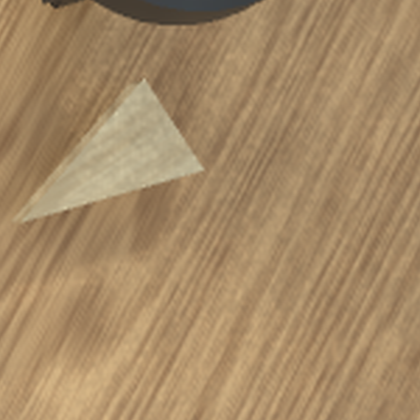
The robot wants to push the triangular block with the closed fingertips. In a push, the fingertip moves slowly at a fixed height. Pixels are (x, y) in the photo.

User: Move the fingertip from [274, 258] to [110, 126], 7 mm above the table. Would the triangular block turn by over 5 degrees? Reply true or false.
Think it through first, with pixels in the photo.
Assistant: In the photo, it goes mostly left.
The center of mass is at [114, 158].
The push's line passes above the center of mass.
Pushing left, above the center of mass, turns it counterclockwise.
Answer: true
